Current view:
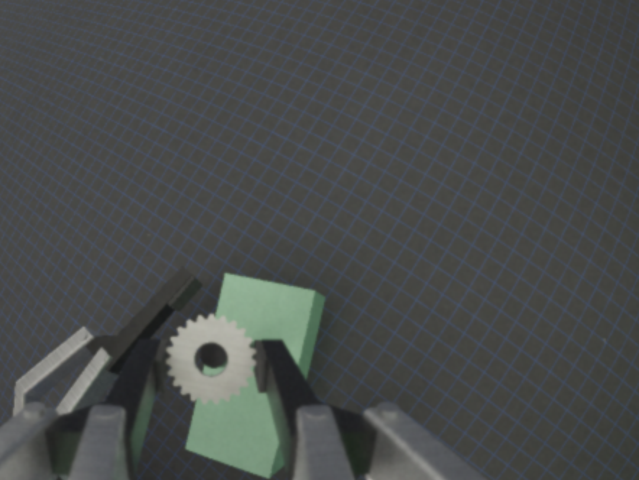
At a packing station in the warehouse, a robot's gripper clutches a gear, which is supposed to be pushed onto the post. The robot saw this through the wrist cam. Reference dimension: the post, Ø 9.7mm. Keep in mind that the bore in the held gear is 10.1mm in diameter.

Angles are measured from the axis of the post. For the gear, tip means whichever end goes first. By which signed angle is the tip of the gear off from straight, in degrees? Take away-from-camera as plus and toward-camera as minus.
+24°
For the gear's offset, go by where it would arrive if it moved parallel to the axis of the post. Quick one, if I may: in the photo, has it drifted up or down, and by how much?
Down, 1.5 mm
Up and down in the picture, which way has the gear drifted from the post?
Down
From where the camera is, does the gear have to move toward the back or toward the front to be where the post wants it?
back
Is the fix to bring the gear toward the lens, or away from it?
Away from the lens, 4.5 mm.
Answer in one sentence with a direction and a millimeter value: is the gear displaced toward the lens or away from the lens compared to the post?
It is displaced 4.5 mm toward the lens.
